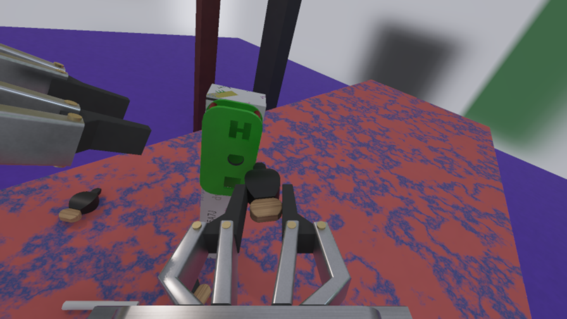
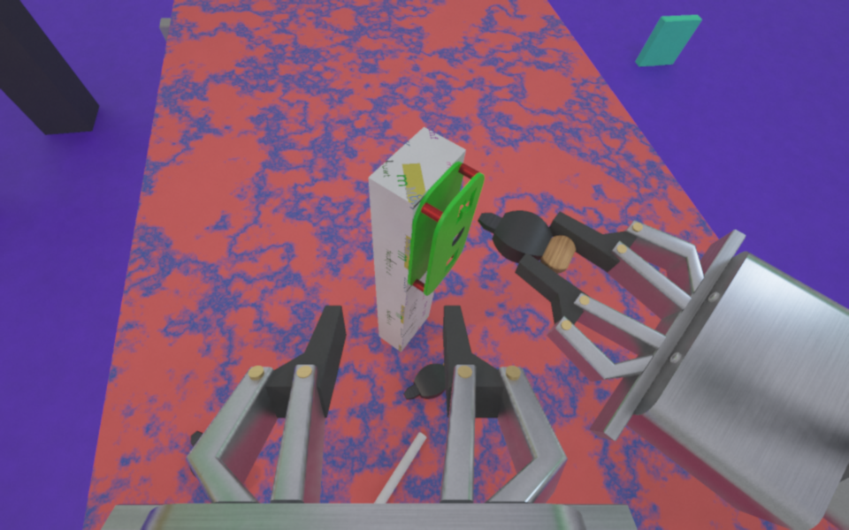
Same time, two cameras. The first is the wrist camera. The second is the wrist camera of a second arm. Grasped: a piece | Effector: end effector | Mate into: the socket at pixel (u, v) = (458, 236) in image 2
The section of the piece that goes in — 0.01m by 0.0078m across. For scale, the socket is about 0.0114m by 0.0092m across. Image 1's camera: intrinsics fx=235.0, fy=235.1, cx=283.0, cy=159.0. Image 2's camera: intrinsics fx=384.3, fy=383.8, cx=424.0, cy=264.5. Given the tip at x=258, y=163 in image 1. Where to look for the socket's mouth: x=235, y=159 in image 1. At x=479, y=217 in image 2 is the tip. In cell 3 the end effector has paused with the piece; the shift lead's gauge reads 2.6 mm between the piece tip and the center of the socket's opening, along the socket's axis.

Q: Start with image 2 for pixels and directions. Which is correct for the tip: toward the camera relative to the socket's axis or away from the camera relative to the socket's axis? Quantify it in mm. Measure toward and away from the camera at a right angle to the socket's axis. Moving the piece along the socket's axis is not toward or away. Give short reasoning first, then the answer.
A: Image 2: tip at x=479, y=217, socket at x=458, y=236
Image 1: tip at x=258, y=163, socket at x=235, y=159
Let g be the gap along the axis, d the offset away from image 2's camera, and s the offset downward in image 2
s ≈ -14.8 mm
In image 2 it looks 4.5 mm out along the axis: 0.98 g + 0.2 d + 0.01 s = 4.5
In image 1 it looks 17.8 mm across the axis (right is positive): 0.58 d - 0.81 s = 17.8
Solving: g = 2.7 mm, d = 10.0 mm
So: 10.0 mm away
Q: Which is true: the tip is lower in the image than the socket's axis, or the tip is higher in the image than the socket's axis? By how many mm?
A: 14.8 mm higher
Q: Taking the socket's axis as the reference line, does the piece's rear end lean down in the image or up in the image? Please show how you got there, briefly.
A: Tip at x=479, y=217
50 mm back along its center line: x=564, y=258
If it were straight, that would be at x=561, y=264
The difference has a component of 7.8 px up in the image
At about 1.95 px/mm, that's 7.8 / 1.95 = 4.0 mm
Its rear end leans asin(4.0 / 50) = 5° that way, so its tip points down in the image
So: up
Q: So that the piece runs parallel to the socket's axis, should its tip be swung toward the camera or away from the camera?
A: away
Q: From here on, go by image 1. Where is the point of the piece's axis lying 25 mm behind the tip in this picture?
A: x=262, y=186
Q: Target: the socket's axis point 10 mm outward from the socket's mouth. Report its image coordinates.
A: x=234, y=167
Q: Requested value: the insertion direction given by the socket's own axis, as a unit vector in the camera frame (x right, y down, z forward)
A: [-0.08, -0.59, 0.80]
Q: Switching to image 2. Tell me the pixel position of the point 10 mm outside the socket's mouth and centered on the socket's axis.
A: x=474, y=246
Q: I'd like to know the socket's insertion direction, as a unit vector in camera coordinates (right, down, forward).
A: [-0.82, -0.53, 0.24]
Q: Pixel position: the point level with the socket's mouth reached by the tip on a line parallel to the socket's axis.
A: x=475, y=214
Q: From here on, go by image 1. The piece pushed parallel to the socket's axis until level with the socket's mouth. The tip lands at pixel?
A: x=258, y=161
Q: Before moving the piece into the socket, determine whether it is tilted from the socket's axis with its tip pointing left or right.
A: left
